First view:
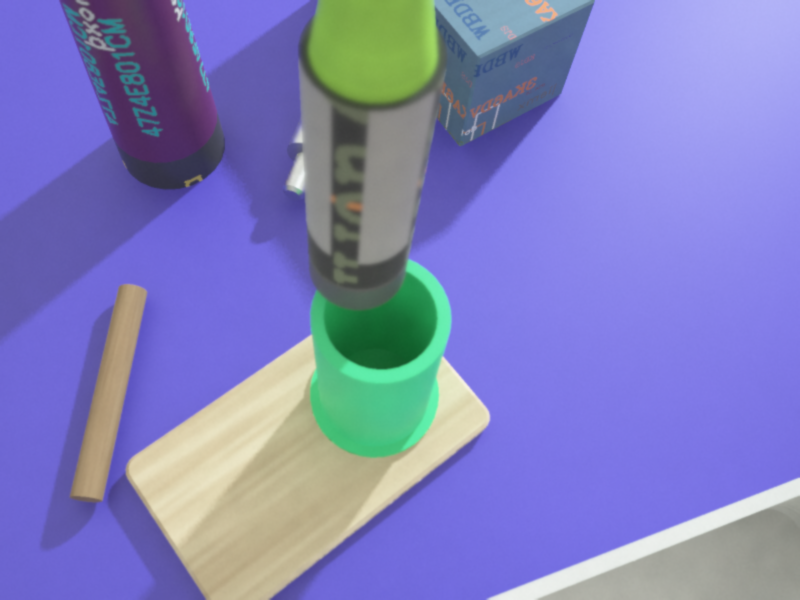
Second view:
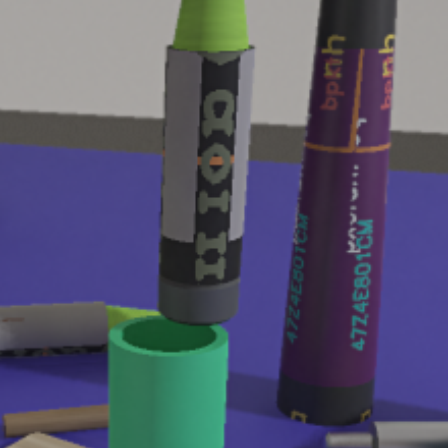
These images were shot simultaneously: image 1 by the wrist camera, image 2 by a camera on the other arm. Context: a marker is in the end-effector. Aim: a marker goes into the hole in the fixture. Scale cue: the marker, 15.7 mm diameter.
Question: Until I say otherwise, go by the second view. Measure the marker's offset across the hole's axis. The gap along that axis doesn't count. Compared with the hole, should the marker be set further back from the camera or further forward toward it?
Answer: Further forward
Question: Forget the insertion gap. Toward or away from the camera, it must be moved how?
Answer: Toward the camera
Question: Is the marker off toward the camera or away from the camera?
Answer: away from the camera
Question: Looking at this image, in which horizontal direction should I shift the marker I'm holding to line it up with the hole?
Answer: To the left.
